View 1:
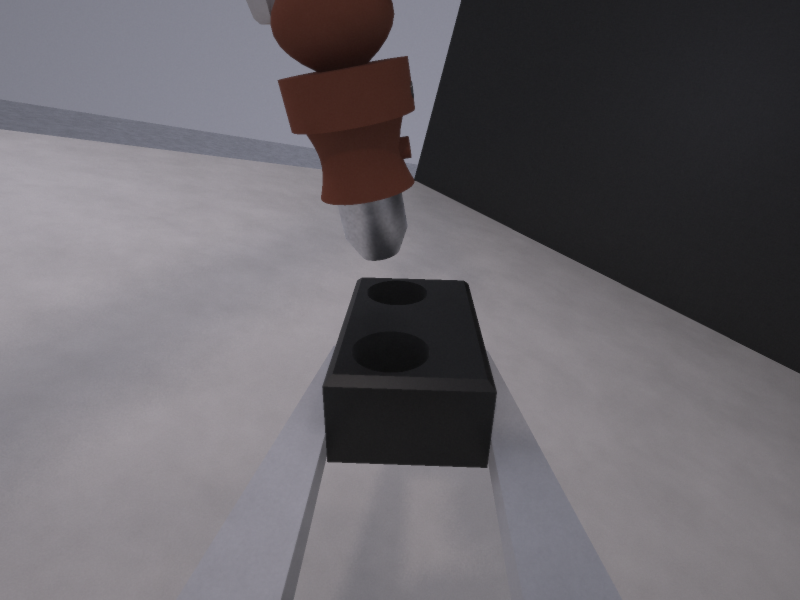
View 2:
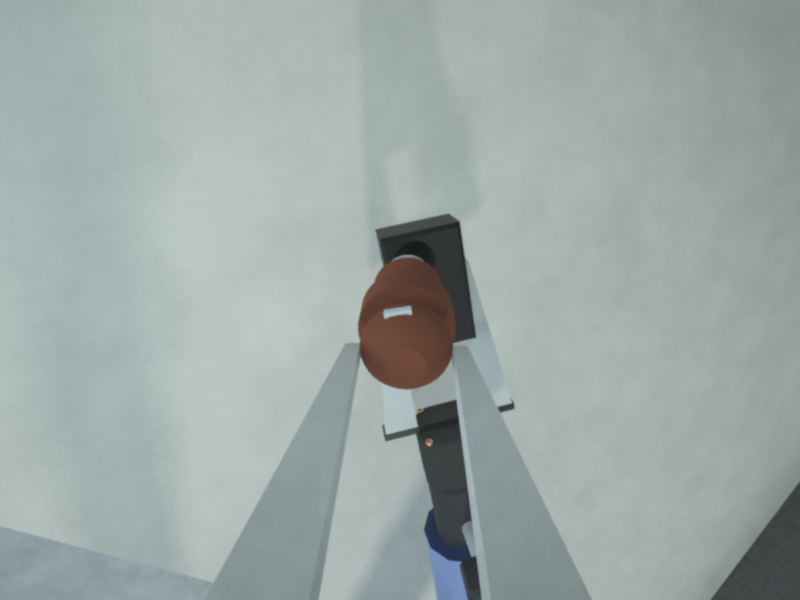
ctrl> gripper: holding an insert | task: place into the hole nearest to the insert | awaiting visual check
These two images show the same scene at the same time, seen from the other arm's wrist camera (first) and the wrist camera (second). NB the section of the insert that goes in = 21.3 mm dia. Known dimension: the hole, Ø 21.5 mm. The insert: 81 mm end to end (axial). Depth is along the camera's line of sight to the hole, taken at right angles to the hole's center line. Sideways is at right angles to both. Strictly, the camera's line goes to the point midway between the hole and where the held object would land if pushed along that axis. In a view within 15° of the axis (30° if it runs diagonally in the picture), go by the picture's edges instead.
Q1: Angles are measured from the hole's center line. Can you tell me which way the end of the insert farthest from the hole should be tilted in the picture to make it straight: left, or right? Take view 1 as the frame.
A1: Right

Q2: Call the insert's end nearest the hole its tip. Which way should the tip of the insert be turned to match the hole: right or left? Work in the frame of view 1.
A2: Left

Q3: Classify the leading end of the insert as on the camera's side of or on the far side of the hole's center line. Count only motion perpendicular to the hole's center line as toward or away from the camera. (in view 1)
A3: Far side

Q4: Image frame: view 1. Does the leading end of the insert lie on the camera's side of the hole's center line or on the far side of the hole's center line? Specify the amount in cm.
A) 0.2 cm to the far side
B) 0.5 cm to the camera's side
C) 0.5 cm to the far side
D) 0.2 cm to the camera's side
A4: A

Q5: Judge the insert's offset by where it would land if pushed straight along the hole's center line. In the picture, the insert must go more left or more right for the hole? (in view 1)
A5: More right

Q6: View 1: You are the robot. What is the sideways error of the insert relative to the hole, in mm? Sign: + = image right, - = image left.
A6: -6 mm

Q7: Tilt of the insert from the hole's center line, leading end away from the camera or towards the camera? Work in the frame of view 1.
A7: Away

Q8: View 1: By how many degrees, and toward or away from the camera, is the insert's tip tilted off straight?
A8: 5 degrees, away from the camera.
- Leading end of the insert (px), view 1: (380, 252)
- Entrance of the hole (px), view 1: (397, 292)
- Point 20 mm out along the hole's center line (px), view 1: (398, 238)
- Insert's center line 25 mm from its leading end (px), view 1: (366, 181)
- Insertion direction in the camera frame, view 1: [-0.02, 0.91, 0.41]
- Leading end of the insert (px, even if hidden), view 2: (408, 268)
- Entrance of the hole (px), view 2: (415, 261)
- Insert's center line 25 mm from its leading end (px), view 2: (407, 291)
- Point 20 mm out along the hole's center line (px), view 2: (422, 272)
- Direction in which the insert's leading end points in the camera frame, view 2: [0.01, -0.46, 0.89]
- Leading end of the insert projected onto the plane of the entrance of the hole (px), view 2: (403, 260)
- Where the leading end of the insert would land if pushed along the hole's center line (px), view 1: (380, 290)
